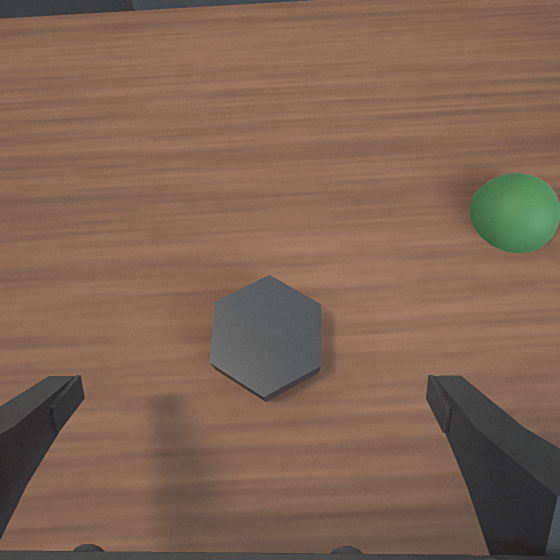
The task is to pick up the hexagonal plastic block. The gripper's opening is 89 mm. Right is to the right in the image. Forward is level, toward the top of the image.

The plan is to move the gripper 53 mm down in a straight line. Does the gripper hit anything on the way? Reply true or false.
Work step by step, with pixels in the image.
Path of the gripper's tip: [253, 386] to [264, 408]
Height above the table: 39 mm to -14 mm
After 38 mm, a finger hits the table at [398, 411].
Answer: true
